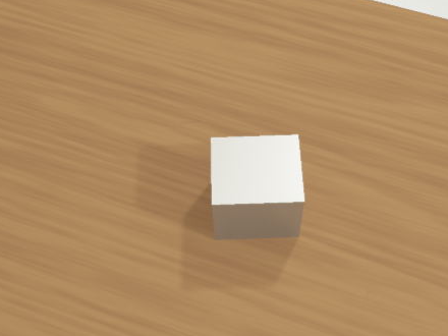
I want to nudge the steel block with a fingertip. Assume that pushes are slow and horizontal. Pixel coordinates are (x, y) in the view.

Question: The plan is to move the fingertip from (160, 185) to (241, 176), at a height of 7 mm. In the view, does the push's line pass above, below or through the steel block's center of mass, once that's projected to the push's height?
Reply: Above it

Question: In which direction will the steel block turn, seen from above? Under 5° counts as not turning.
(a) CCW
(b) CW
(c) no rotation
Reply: b
